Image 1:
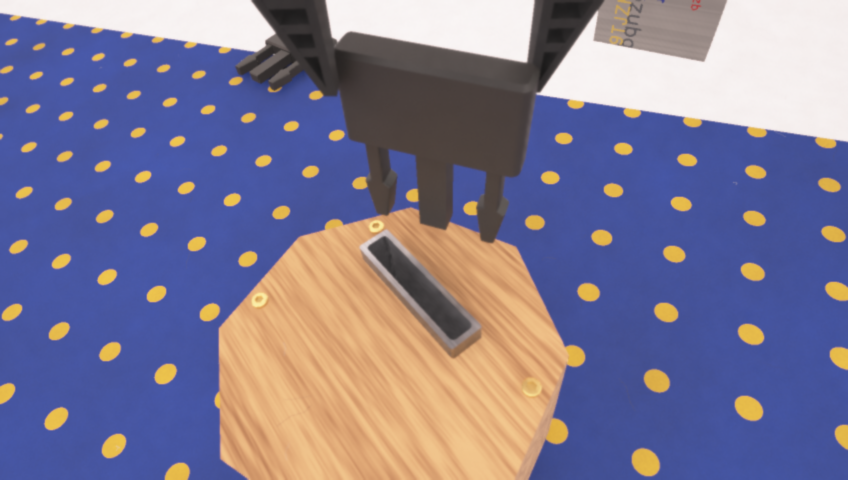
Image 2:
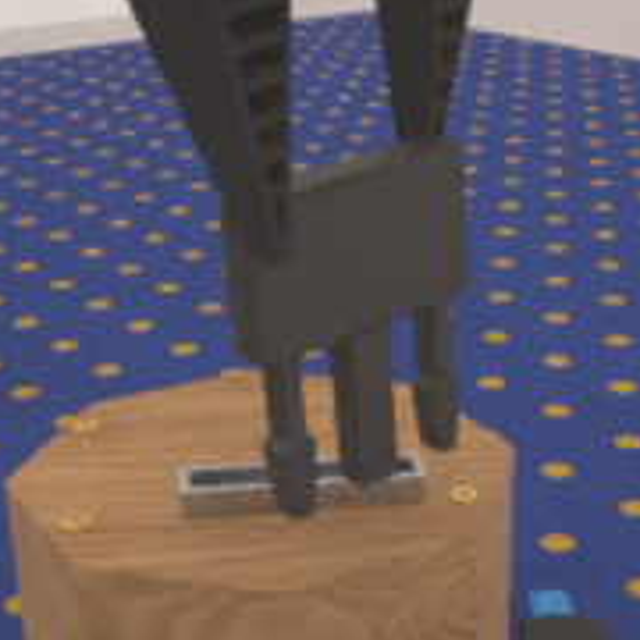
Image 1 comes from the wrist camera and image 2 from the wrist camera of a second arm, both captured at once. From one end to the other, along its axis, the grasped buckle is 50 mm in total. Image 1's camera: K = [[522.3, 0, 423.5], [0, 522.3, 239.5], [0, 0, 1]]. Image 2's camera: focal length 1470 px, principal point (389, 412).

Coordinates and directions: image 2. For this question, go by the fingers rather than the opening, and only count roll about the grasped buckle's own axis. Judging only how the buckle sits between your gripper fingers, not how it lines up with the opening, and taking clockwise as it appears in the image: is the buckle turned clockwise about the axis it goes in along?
Yes
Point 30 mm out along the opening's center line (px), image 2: (297, 300)
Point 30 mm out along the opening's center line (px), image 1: (400, 205)

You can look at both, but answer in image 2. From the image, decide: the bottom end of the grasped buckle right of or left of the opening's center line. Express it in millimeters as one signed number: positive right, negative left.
10.8

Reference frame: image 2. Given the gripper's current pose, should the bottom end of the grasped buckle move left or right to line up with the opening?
Left
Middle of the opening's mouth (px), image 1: (416, 283)
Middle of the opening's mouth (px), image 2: (302, 471)
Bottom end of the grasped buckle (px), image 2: (370, 476)
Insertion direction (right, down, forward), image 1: [0.10, 0.62, 0.78]

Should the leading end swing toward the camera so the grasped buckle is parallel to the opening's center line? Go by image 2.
Yes

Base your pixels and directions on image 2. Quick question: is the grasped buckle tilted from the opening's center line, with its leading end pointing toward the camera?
No
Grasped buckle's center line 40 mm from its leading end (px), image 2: (350, 232)

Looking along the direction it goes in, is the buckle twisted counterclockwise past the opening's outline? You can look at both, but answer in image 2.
Yes.

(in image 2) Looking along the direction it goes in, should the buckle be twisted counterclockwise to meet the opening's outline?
No.
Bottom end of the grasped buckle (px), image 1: (436, 220)

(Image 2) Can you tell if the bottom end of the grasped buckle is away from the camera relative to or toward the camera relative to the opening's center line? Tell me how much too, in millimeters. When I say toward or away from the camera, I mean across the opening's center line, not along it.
Toward, 13.5 mm

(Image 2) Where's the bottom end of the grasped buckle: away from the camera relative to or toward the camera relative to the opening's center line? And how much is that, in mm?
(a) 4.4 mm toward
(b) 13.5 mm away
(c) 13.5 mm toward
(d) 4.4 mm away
c
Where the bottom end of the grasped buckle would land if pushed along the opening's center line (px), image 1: (437, 233)
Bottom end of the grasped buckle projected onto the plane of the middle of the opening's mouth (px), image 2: (370, 507)
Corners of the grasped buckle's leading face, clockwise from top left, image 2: (275, 509), (435, 435), (458, 446), (298, 522)
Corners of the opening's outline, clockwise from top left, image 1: (365, 247), (385, 234), (473, 325), (452, 342)
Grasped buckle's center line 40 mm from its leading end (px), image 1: (433, 98)

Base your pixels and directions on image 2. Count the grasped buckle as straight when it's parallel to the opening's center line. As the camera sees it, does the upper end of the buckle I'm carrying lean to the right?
No

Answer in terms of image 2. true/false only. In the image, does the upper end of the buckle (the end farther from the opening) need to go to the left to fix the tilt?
false

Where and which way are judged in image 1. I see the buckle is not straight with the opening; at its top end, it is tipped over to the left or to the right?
It is tipped to the right.

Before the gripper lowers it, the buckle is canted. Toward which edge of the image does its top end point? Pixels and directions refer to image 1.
Right
